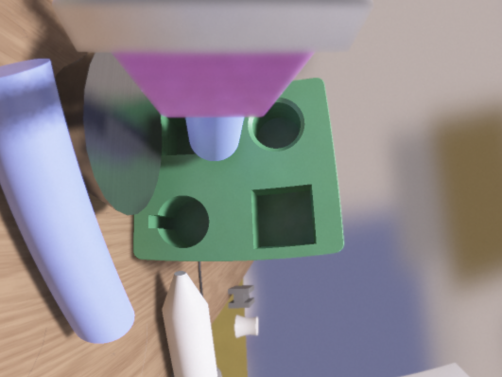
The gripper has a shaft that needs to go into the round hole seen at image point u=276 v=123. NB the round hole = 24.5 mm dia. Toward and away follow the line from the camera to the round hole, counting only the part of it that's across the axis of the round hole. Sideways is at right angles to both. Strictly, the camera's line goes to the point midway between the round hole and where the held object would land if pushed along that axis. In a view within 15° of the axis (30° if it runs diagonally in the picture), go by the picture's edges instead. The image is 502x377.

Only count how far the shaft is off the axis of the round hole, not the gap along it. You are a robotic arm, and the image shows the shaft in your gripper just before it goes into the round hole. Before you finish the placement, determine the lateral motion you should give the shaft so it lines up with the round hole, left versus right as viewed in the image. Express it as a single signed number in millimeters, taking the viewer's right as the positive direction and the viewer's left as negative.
+30.0 mm

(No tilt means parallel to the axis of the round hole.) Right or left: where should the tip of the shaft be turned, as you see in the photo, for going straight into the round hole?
right

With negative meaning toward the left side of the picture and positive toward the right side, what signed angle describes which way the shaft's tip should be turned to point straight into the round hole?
+13°
